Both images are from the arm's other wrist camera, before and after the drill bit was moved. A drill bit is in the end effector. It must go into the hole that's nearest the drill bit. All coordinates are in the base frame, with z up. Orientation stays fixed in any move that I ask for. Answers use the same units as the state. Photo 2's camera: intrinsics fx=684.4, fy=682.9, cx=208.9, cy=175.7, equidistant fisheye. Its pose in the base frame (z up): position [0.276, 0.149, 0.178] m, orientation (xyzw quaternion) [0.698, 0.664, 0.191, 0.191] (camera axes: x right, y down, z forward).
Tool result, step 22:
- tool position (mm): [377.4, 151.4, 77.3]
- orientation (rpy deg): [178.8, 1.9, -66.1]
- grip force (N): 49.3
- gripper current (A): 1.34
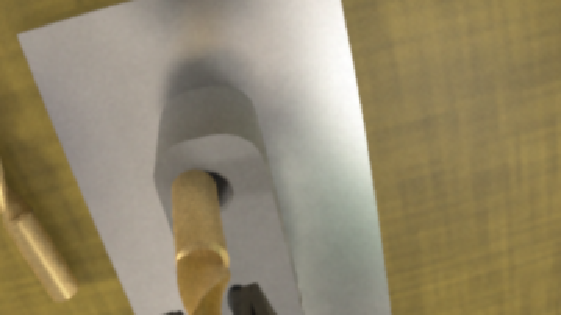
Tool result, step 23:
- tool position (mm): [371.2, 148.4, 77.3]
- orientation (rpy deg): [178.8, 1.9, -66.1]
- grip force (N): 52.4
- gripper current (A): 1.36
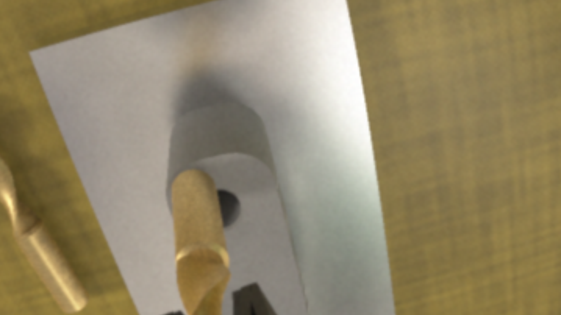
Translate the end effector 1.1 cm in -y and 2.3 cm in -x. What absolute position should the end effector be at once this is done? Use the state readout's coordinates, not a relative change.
[348.2, 137.4, 77.3]
